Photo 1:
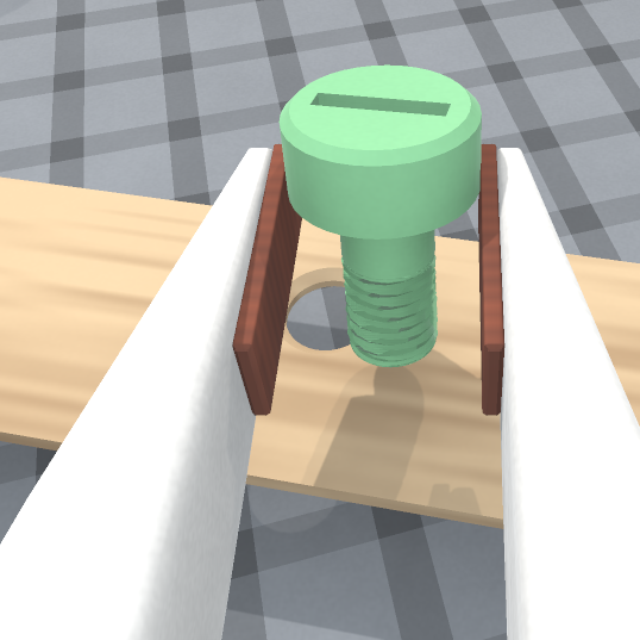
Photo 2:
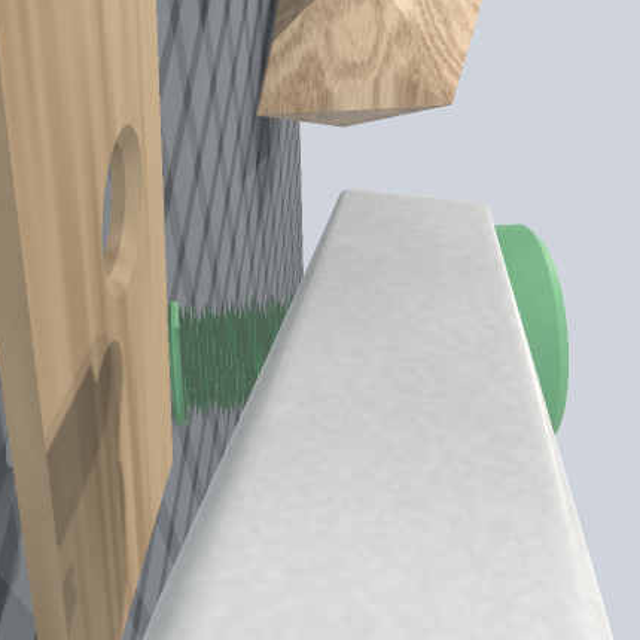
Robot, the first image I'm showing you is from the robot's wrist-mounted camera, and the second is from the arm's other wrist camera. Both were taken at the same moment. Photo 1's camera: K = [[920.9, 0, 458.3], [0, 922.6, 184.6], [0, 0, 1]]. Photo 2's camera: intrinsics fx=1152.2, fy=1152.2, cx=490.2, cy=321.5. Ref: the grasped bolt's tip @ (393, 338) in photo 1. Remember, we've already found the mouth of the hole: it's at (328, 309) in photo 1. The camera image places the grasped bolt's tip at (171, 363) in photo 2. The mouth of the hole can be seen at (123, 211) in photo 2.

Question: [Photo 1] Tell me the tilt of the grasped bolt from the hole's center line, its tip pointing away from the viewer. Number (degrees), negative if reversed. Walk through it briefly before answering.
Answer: Tip at (393, 338)
30 mm back along its center line: (382, 142)
If it were straight, that would be at (379, 176)
The difference has a component of 36.7 px away from the viewer
At about 6.04 px/mm, that's 36.7 / 6.04 = 6.1 mm
Its rear end leans asin(6.1 / 30) = 12° that way, so its tip points toward the viewer
Final answer: -12
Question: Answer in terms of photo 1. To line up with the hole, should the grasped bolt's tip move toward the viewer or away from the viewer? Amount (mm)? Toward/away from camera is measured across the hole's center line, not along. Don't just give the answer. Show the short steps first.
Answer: Photo 1: tip at (393, 338), hole at (328, 309)
Photo 2: tip at (171, 363), hole at (123, 211)
Let g be the gap along the axis, d the offset away from photo 1's camera, and s the offset to the right in photo 1
s ≈ 8.4 mm
In photo 1 it looks -5.3 mm out along the axis: 0.62 g + 0.78 d - 0.04 s = -5.3
In photo 2 it looks 5.2 mm out along the axis: 0.98 g + 0.13 d + 0.17 s = 5.2
Solving: g = 5.2 mm, d = -10.5 mm
Final answer: Away, 10.5 mm
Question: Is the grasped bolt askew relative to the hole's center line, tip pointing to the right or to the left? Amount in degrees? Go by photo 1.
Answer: Left, 2 deg
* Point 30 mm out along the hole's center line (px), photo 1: (303, 155)
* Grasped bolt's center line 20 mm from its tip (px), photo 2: (386, 348)
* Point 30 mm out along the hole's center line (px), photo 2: (451, 242)
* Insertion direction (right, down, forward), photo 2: [-0.99, -0.09, -0.10]
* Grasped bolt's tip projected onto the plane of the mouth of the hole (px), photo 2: (112, 359)
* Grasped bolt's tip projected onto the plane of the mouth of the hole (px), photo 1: (395, 361)
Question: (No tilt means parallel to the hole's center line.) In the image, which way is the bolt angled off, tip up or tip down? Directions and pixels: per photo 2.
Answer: Tip down
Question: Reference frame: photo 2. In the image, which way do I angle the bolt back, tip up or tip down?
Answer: Tip up
